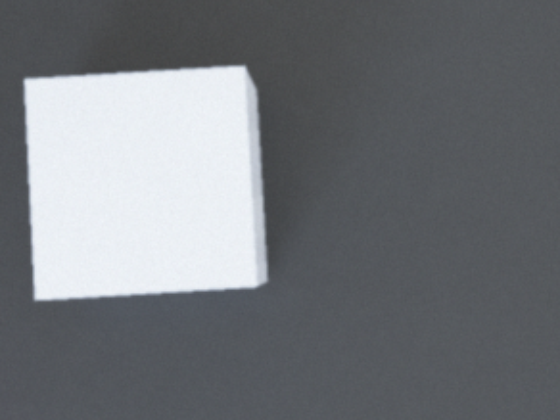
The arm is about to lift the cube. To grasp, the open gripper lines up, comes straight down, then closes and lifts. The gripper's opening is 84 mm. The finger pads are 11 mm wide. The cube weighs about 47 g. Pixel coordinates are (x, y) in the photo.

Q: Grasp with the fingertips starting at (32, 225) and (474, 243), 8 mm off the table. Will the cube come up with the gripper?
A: Yes.
